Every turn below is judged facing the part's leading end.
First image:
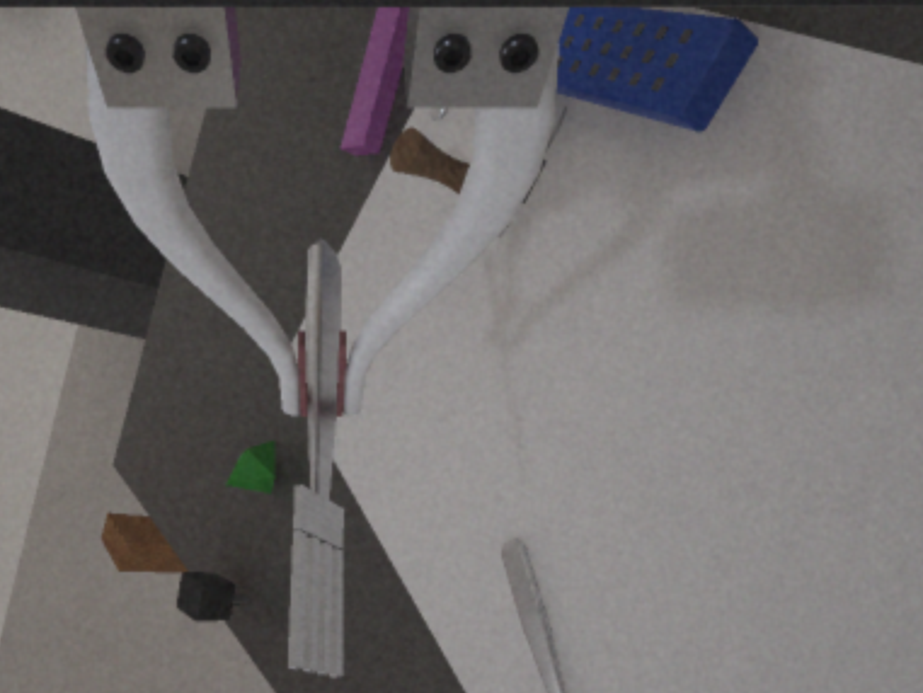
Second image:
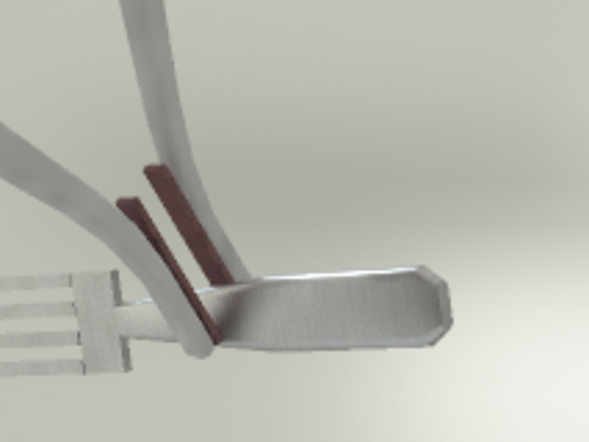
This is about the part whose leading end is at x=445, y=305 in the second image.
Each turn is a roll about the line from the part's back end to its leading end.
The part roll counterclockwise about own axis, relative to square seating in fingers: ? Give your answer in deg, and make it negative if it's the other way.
-31
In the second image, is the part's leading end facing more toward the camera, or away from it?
toward
